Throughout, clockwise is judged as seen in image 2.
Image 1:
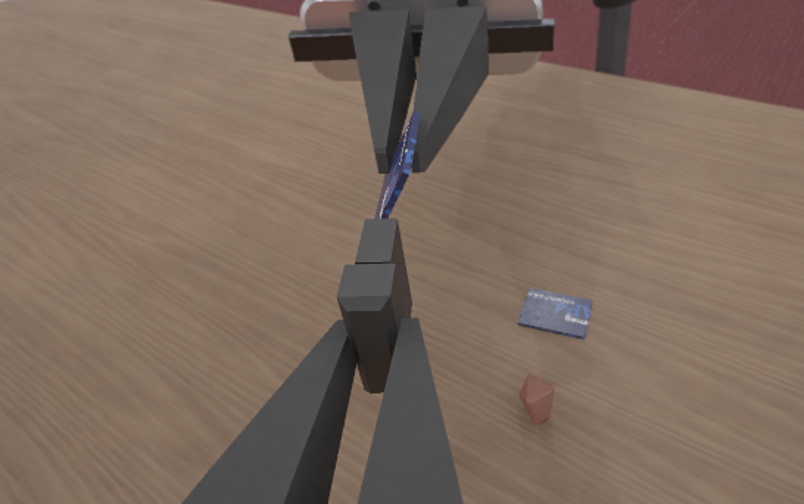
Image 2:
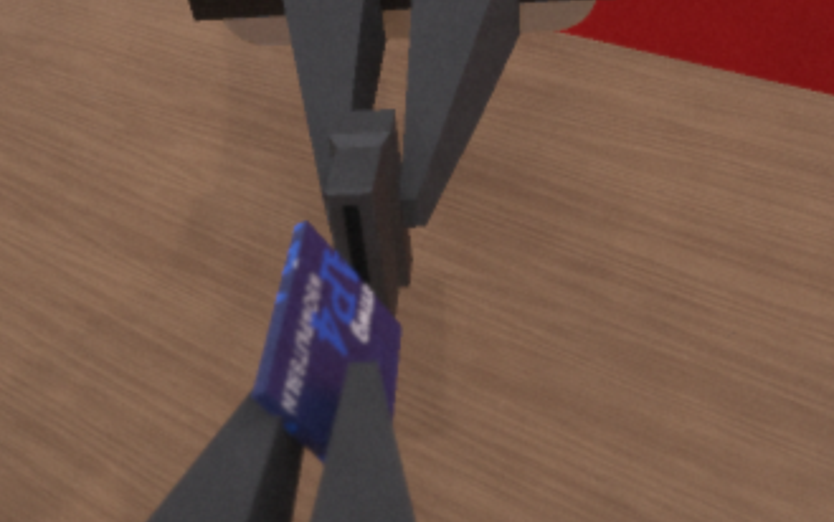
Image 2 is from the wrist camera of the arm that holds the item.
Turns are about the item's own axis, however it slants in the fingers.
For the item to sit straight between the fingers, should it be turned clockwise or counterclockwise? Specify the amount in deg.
clockwise, 28 degrees
